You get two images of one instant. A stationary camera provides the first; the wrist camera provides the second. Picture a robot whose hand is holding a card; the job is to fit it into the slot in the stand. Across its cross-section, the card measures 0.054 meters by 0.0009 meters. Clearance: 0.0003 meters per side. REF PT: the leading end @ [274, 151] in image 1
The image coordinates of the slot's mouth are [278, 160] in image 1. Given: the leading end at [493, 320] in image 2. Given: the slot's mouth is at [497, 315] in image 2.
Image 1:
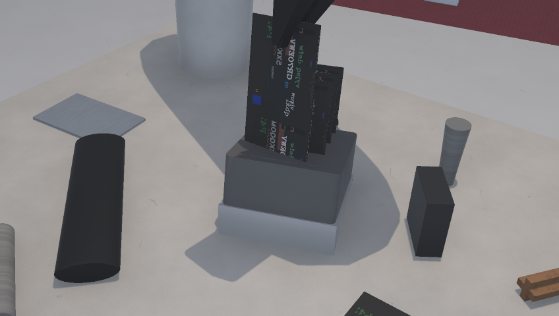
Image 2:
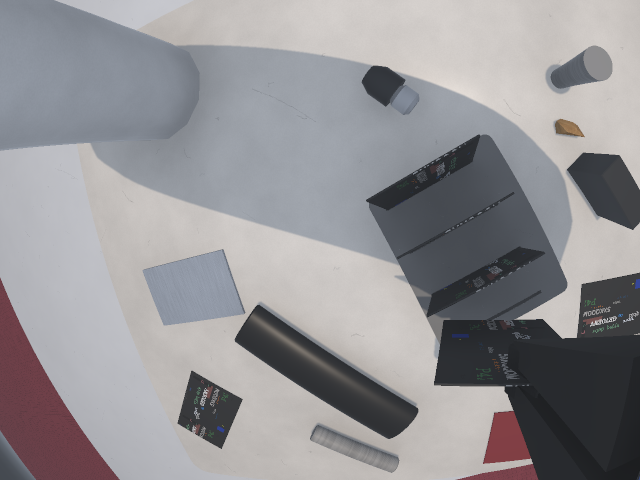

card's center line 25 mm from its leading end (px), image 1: [277, 114]
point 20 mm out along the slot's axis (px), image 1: [280, 131]
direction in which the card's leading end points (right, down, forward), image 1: [-0.08, 0.94, 0.33]
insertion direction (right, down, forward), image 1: [-0.09, 0.93, 0.35]
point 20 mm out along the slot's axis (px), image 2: [502, 324]
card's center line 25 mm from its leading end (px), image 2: [499, 333]
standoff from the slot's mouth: 6.2 mm
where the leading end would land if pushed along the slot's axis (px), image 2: [492, 318]
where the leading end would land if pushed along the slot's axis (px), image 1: [273, 159]
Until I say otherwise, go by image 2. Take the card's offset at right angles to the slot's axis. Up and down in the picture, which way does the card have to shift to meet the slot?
Up
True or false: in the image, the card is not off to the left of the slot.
False
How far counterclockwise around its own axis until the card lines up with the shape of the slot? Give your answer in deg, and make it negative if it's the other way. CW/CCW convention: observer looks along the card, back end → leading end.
27
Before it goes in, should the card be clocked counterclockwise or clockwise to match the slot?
counterclockwise
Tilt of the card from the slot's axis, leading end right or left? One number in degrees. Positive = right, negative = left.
1
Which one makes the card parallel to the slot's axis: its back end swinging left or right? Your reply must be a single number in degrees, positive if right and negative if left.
1
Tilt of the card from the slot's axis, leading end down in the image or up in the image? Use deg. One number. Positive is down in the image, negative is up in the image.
0
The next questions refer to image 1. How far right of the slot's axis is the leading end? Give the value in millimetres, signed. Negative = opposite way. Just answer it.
-3.0
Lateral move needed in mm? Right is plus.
3.0 mm
